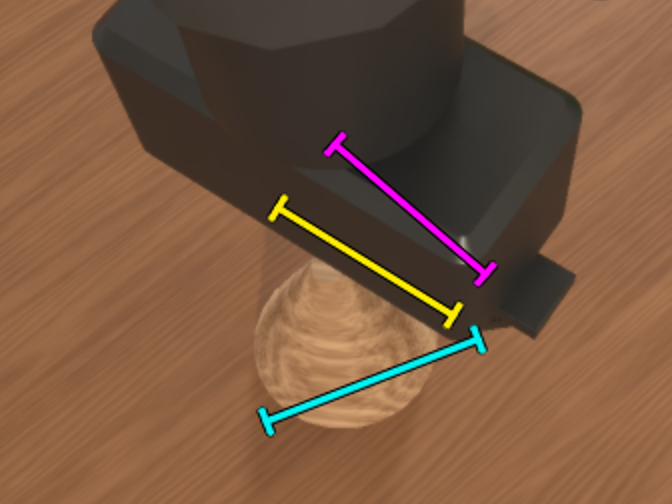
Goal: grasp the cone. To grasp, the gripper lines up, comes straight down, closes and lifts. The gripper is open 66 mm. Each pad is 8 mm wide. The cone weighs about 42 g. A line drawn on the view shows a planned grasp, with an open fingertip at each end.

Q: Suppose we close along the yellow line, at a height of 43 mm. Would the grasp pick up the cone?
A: No.
